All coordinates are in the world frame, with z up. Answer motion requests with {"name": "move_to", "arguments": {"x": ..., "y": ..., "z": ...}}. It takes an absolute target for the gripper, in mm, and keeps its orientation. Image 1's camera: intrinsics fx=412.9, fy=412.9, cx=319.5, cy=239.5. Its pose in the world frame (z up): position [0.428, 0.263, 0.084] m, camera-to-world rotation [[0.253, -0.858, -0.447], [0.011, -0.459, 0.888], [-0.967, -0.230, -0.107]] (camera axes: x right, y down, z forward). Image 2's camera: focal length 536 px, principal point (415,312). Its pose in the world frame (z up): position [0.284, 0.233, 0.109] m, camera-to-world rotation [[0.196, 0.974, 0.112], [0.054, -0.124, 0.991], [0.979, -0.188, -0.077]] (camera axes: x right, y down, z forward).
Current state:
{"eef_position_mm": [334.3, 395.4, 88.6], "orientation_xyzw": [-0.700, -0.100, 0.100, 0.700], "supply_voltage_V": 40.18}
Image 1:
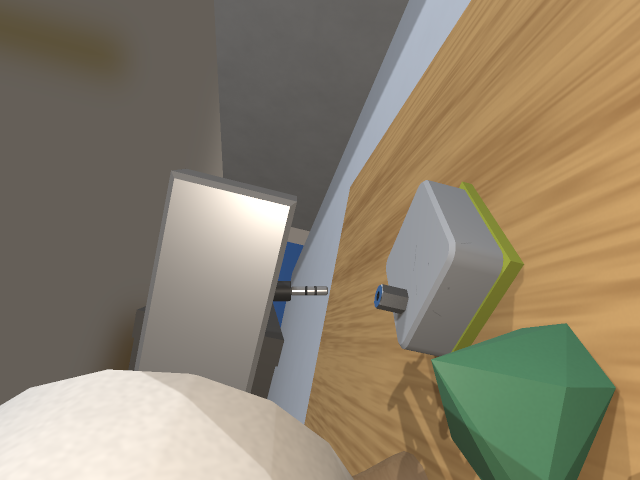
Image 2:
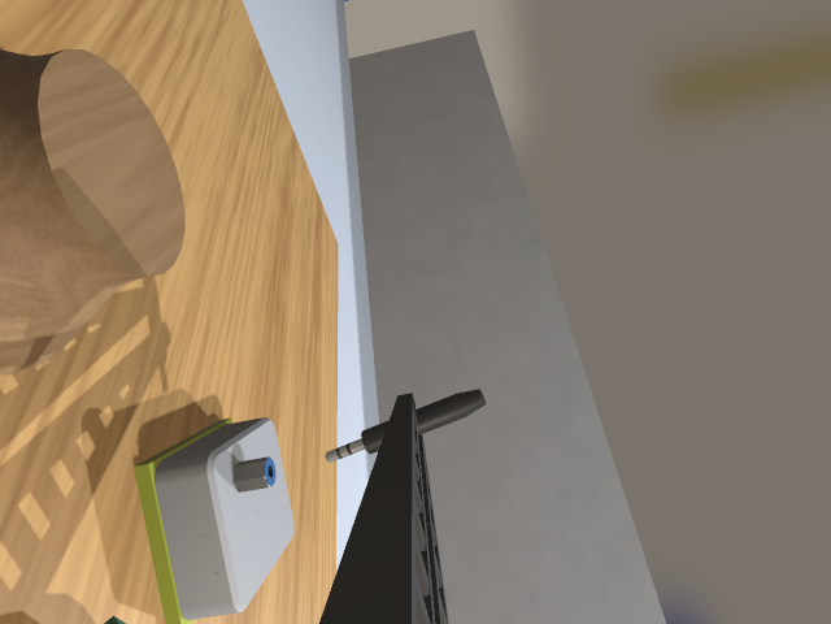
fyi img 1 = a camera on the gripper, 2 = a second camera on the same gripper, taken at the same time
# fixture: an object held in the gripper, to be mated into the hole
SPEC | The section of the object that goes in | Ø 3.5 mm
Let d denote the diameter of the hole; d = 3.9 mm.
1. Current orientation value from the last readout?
[-0.700, -0.100, 0.100, 0.700]

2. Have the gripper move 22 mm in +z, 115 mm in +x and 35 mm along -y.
{"name": "move_to", "arguments": {"x": 449.3, "y": 360.4, "z": 110.6}}
